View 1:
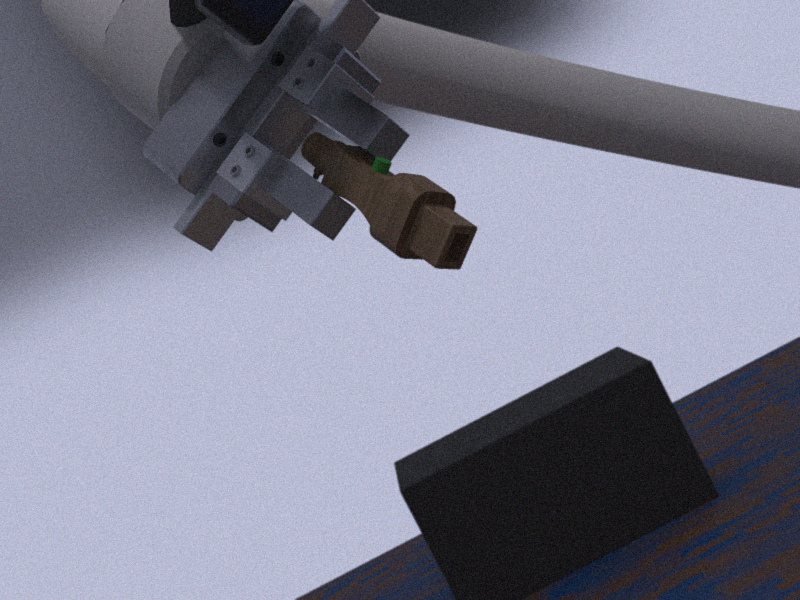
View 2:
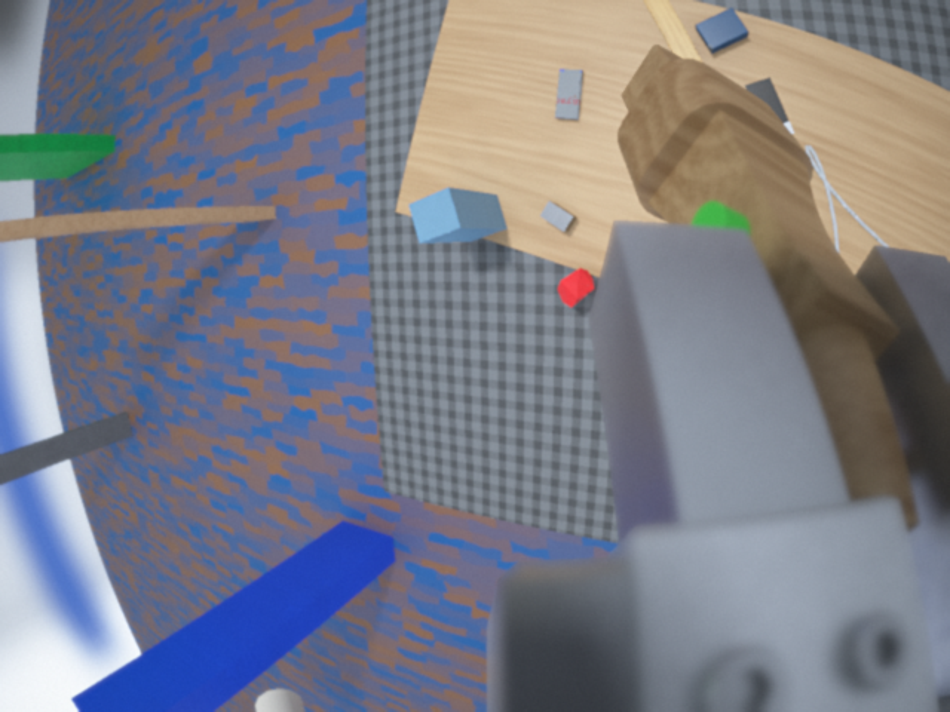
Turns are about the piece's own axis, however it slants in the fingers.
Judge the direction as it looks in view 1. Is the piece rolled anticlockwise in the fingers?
Yes
